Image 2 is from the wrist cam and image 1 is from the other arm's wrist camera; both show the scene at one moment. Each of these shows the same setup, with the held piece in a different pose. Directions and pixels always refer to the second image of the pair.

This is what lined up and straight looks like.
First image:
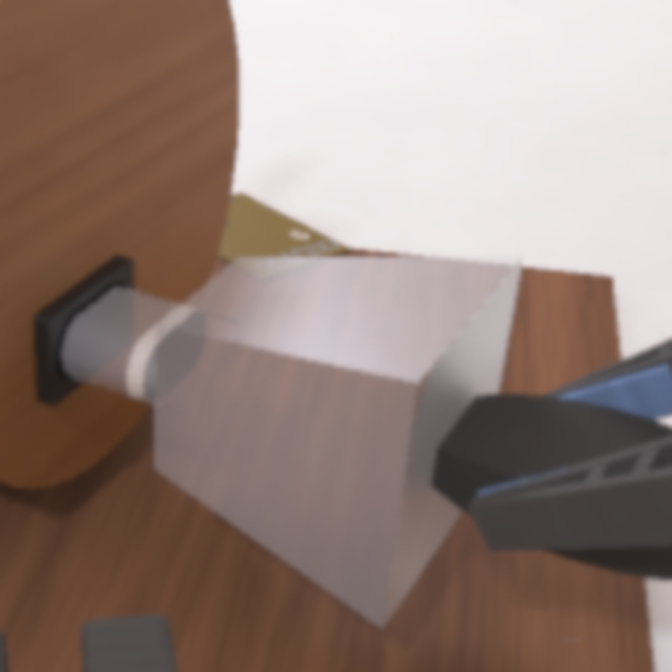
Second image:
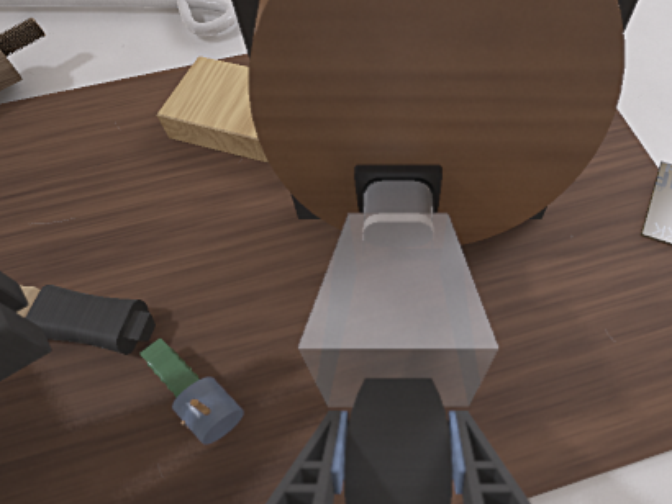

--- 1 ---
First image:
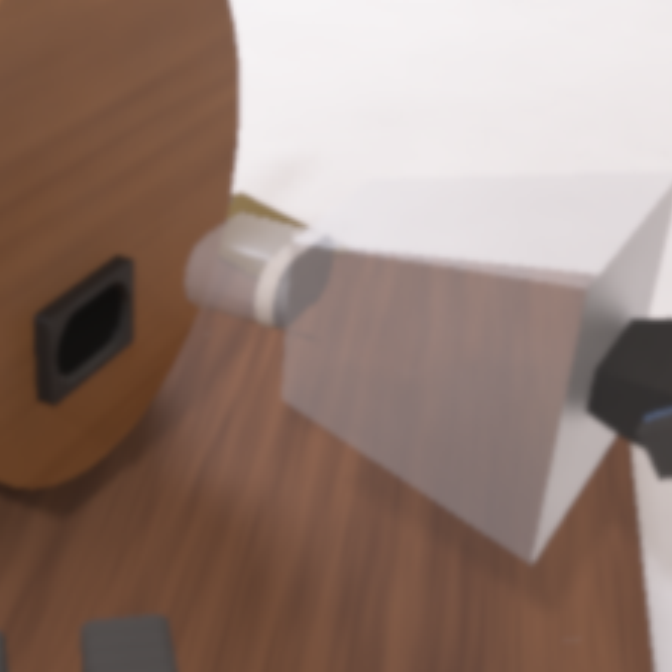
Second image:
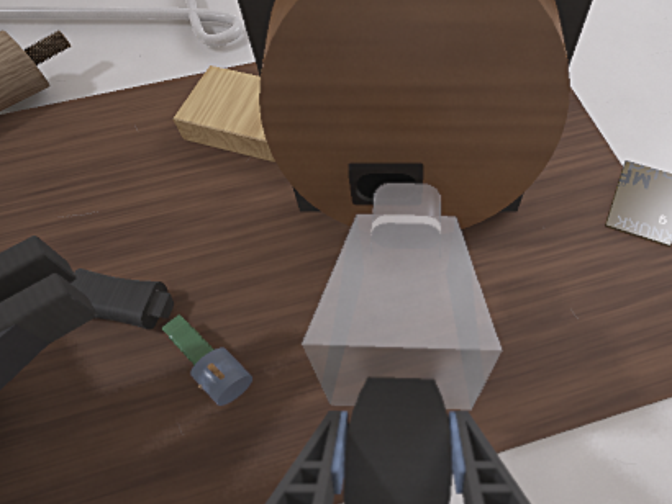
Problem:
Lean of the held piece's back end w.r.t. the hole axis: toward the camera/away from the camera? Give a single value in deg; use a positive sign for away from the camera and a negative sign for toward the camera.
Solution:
-1

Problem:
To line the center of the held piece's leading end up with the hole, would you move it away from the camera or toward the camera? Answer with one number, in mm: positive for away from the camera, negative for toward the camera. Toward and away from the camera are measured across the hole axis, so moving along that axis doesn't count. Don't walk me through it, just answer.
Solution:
15

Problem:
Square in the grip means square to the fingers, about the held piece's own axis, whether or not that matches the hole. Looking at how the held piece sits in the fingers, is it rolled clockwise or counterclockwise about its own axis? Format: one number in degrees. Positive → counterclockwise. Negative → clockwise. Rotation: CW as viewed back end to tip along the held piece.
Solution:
0

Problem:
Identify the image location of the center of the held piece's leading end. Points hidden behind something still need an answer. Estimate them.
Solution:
[407, 196]

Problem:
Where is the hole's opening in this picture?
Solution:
[386, 188]

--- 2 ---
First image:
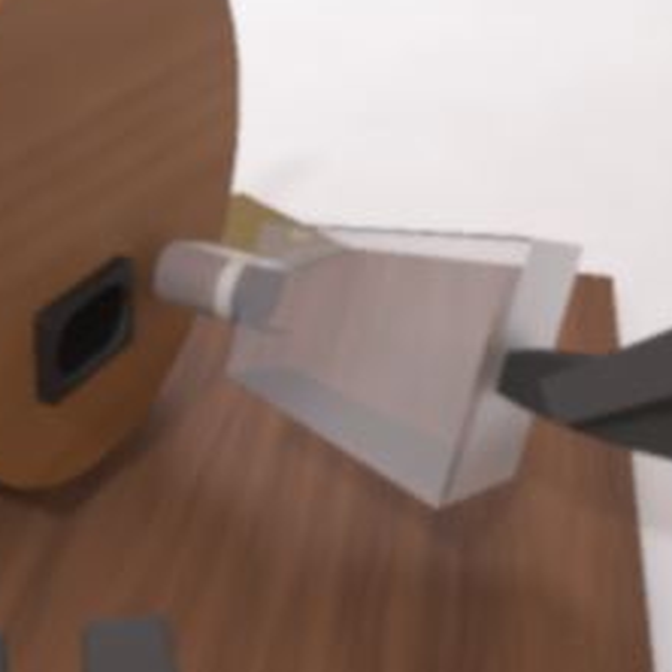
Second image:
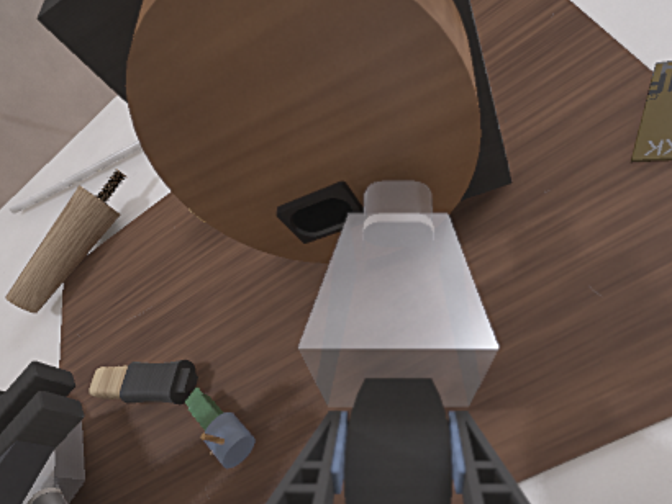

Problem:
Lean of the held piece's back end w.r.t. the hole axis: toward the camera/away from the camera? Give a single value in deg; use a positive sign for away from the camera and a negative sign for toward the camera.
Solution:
1

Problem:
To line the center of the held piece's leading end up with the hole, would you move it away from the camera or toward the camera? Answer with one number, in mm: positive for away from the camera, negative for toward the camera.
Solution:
13

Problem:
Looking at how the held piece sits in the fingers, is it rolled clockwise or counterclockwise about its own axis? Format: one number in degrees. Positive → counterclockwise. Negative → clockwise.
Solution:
0

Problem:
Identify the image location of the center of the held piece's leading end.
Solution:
[398, 194]

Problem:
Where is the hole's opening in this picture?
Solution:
[322, 218]

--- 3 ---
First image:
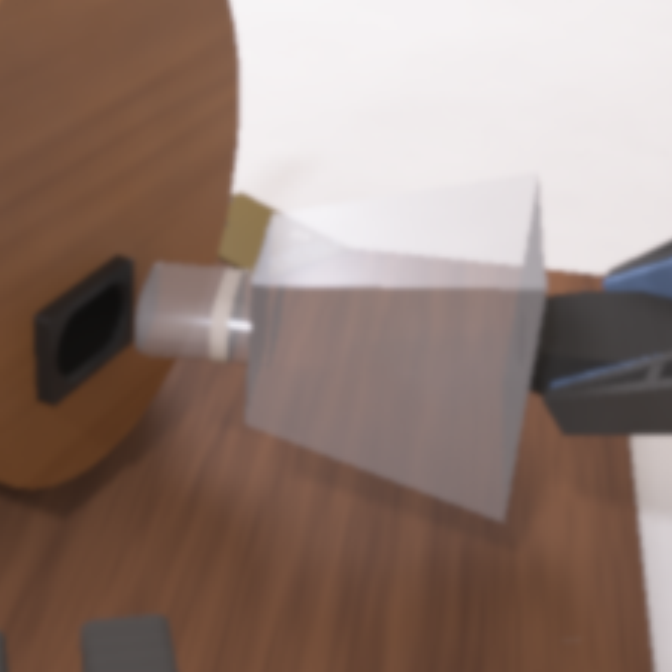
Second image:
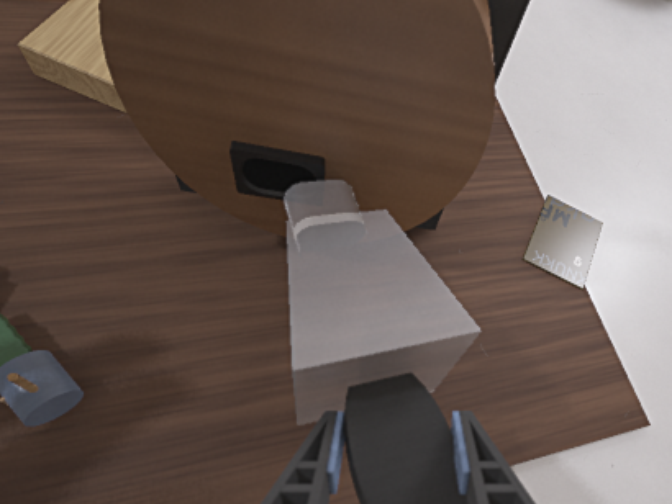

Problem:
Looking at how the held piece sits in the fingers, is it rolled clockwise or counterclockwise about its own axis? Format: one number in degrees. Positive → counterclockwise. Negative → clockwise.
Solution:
-12

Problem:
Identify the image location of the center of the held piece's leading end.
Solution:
[318, 194]

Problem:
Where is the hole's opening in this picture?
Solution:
[279, 179]

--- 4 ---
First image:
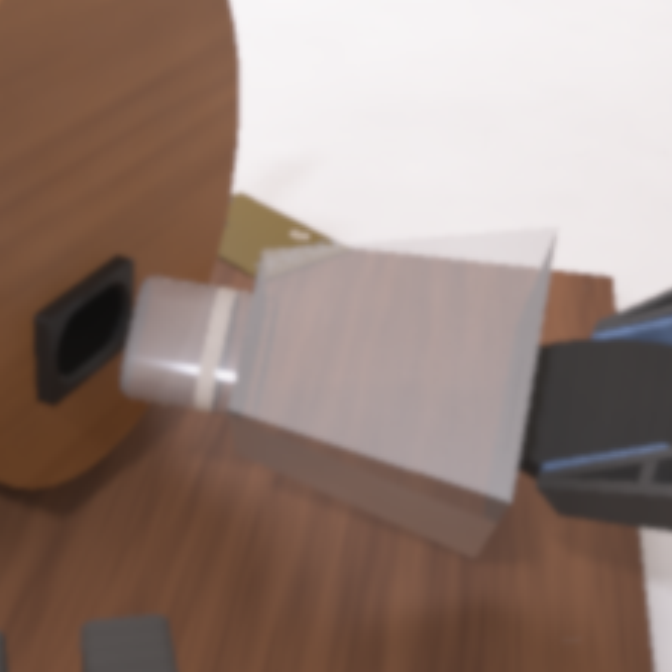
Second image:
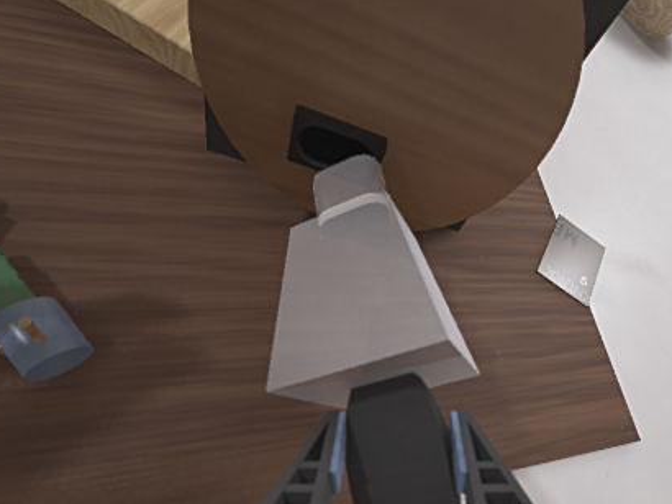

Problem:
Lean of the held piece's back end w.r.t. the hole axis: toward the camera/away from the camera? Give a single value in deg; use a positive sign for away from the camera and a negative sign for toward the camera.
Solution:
5

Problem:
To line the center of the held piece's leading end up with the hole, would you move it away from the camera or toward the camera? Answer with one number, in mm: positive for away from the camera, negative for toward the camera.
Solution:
-1

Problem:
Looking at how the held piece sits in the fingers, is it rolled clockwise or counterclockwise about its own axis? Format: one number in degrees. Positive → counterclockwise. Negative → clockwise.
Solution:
19

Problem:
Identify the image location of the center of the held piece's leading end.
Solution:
[346, 175]

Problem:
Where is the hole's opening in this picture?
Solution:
[336, 153]

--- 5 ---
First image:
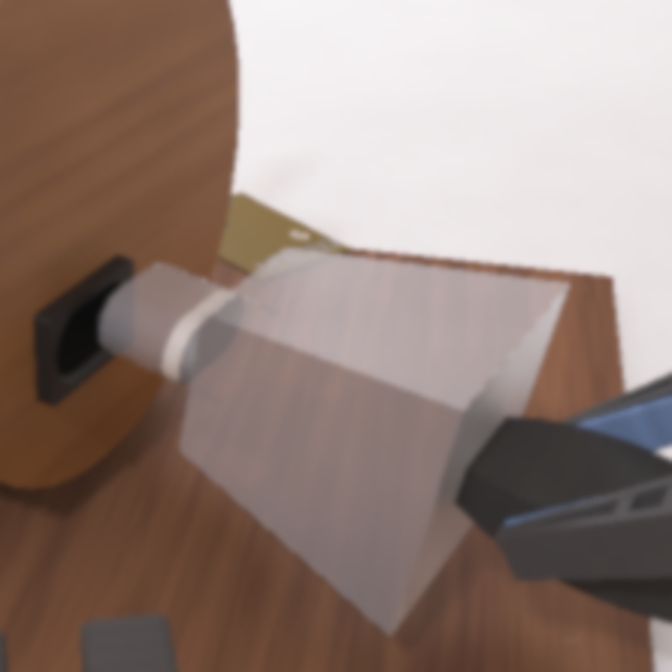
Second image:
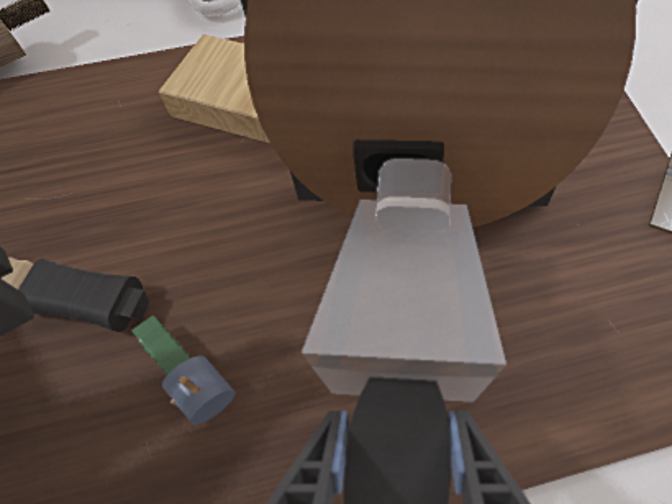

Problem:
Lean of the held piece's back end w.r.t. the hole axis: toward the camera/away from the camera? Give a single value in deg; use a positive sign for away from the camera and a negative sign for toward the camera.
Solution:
7

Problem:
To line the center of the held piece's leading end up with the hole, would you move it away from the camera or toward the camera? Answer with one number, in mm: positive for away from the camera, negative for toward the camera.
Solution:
4

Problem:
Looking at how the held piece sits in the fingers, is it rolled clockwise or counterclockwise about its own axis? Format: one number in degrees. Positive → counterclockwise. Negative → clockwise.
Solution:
0

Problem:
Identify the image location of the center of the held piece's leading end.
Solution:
[415, 172]

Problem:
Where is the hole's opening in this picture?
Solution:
[398, 172]
